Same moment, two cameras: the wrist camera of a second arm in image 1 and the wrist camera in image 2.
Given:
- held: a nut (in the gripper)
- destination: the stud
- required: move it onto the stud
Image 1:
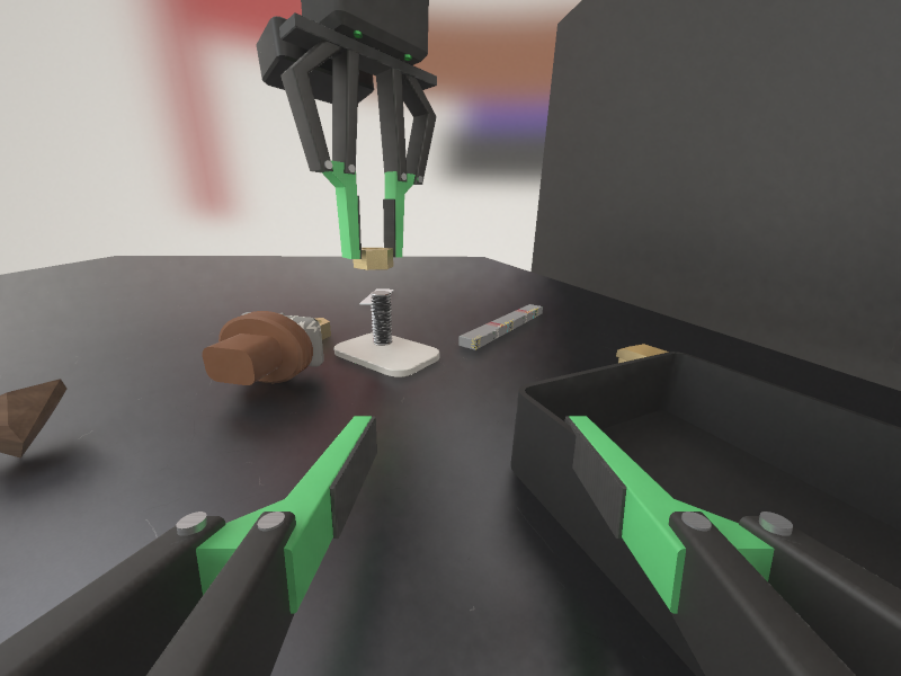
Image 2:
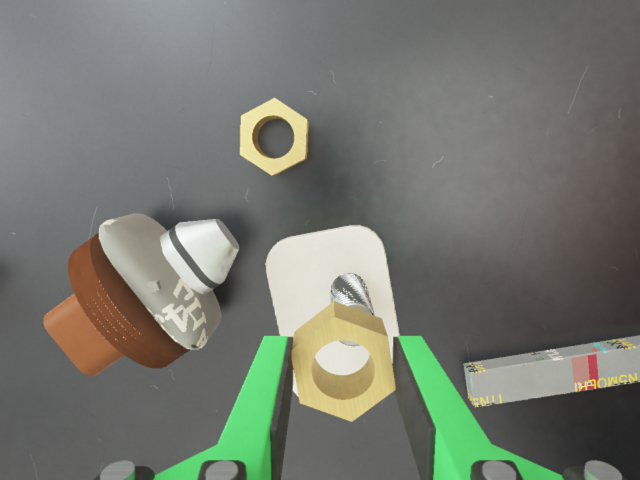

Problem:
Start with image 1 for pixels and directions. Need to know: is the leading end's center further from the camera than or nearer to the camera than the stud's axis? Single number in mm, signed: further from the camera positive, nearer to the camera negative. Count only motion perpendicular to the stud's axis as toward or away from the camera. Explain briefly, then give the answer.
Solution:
Image 1: leading end at (374, 267), stud at (380, 292)
Image 2: leading end at (342, 348), stud at (353, 325)
Let g be the gap along the axis, d the offset away from image 1's camera, and s the offset to the right in image 1
s ≈ -4.0 mm
In image 1 it looks 18.8 mm out along the axis: 0.98 g + 0.21 d = 18.8
In image 2 it looks 6.1 mm out along the axis: 0.36 g - 0.71 d + 0.6 s = 6.1
Solving: g = 19.6 mm, d = -2.0 mm
=> -2.0
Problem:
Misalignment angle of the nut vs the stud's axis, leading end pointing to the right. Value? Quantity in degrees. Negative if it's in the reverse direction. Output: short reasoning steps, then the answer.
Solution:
Leading end at (374, 267)
10 mm back along its center line: (373, 253)
If it were straight, that would be at (373, 253)
The difference has a component of 0.0 px to the right
At about 1.39 px/mm, that's 0.0 / 1.39 = 0.0 mm
Its tail end leans asin(0.0 / 10) = 0° that way
=> 0
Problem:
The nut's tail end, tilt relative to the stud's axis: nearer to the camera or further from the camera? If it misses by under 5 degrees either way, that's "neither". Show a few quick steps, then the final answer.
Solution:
If it were straight, the nut would be seen about 82° from end-on
It's seen about 82° from end-on
Its tail end leans 82 - 82 = 0°
=> neither
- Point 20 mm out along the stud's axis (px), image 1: (379, 266)
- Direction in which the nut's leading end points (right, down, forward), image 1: [-0.03, 0.94, 0.34]
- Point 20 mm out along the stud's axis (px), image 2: (357, 350)
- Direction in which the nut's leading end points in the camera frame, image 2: [0.02, -0.16, 0.99]
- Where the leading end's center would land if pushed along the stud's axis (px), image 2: (340, 323)
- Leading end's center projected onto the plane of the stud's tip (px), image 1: (375, 293)
